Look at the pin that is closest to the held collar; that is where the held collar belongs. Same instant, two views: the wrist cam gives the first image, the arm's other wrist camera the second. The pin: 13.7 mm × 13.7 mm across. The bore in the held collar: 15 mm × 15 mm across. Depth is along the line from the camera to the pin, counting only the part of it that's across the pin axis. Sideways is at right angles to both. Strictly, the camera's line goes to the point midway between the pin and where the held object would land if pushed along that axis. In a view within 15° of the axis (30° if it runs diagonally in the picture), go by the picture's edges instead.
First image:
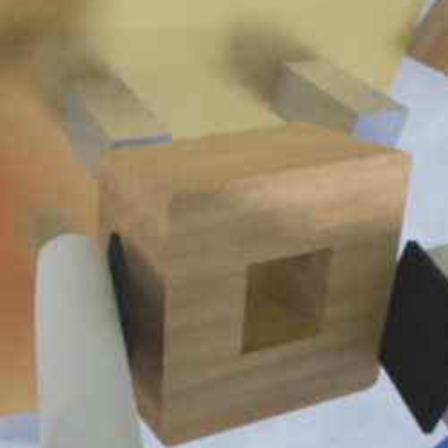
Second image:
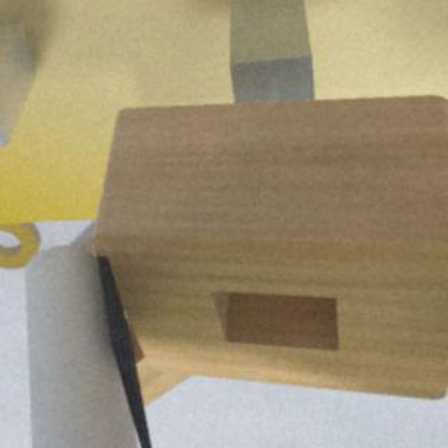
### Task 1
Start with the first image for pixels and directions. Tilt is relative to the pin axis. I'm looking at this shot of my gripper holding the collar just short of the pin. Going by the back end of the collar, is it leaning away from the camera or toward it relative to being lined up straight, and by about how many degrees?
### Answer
Toward the camera, 9°
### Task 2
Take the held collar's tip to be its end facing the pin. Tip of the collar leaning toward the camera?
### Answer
No
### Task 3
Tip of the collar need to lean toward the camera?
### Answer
Yes
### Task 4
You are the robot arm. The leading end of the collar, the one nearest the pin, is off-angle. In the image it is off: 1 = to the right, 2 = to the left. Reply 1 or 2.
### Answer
2
